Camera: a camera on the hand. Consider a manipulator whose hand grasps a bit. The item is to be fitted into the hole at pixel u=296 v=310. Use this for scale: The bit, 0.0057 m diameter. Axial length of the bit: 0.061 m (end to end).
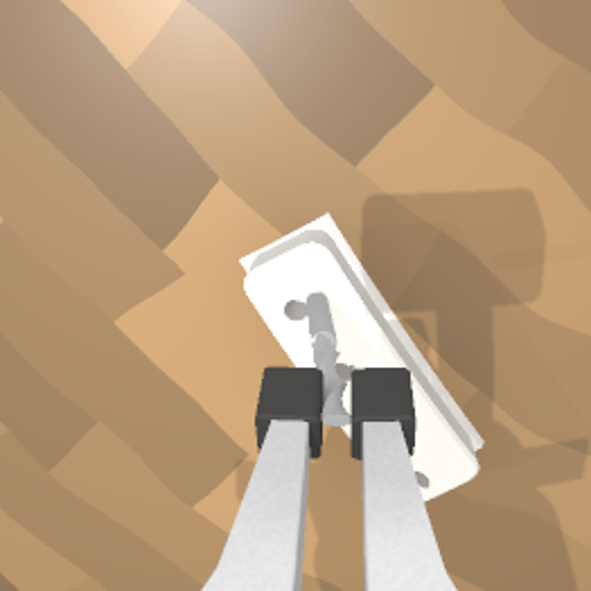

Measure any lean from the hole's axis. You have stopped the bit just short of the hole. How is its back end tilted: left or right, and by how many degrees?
Right, 6°
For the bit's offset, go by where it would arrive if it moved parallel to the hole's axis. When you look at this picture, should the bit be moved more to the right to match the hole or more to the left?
left
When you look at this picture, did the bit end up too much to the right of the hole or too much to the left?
right
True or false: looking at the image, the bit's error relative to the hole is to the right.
True
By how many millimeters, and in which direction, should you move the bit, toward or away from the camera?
6 mm away from the camera
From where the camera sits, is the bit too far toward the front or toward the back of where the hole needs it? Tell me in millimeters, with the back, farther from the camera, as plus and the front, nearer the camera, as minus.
-6 mm
